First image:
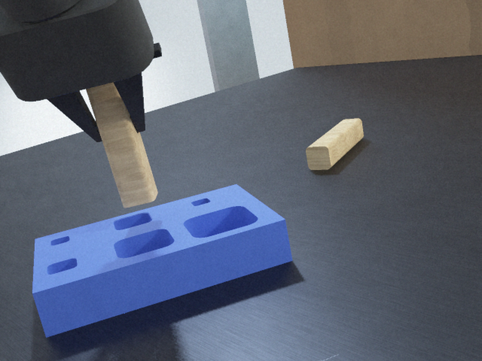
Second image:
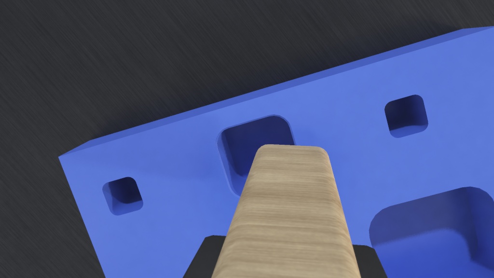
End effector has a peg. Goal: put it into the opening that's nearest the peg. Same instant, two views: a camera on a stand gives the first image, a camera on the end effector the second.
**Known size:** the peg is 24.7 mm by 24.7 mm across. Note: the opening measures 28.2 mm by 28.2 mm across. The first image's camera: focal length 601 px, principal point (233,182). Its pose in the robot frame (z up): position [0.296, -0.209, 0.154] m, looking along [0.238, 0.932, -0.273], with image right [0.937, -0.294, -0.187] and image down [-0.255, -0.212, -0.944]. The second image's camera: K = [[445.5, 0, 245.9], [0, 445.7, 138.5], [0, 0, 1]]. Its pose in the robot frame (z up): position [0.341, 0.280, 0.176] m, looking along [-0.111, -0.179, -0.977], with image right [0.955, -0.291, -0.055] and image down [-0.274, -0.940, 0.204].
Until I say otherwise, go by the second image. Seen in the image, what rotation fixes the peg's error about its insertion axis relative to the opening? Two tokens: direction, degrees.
anticlockwise 18.2
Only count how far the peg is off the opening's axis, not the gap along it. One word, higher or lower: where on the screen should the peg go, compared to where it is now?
higher
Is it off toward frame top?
No
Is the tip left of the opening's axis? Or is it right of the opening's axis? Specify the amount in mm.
Right, 11.2 mm
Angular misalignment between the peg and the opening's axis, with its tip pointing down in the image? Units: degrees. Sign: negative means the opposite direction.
-0.9
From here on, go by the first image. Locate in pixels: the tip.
(141,199)
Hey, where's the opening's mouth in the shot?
(132,220)
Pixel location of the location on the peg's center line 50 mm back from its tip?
(121,137)
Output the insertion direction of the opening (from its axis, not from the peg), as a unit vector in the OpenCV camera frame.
[0.19, 0.94, 0.27]
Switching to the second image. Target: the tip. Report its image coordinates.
(290,180)
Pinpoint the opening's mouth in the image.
(259,157)
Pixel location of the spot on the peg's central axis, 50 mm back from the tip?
(288,246)
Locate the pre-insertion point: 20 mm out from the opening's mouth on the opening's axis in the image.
(257,172)
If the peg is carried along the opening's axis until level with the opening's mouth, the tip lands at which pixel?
(289,167)
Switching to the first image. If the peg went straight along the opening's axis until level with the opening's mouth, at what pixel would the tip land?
(145,219)
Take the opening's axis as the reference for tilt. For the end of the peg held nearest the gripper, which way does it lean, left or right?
left
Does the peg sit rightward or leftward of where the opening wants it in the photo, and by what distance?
Rightward, 10.2 mm
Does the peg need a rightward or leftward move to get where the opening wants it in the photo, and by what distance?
Leftward, 10.2 mm
